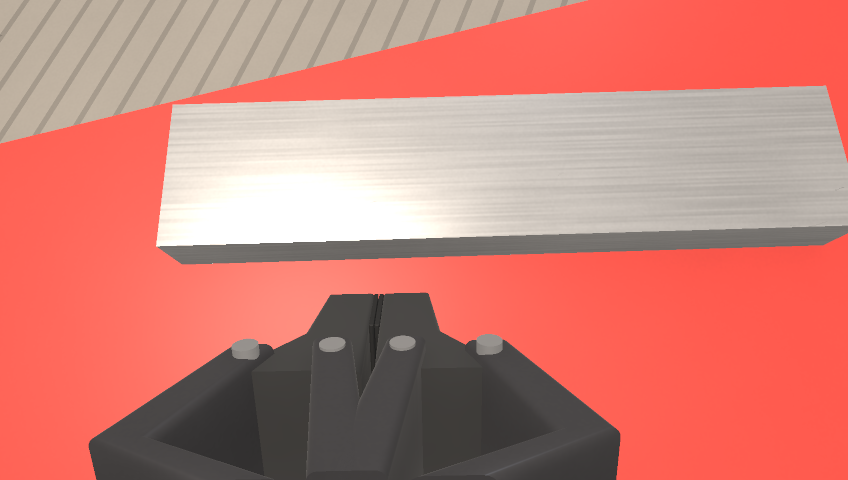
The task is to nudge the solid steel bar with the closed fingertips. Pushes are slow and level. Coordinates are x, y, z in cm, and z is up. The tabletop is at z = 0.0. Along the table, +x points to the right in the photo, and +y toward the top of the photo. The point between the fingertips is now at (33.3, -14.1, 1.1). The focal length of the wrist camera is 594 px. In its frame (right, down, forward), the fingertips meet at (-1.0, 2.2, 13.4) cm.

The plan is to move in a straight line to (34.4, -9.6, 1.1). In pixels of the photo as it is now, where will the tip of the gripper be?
(427, 156)

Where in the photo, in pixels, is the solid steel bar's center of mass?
(501, 175)

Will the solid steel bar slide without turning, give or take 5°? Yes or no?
No

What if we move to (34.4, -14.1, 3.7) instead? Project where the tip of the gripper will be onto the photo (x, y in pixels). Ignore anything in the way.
(430, 317)

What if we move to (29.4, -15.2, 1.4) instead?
(197, 387)
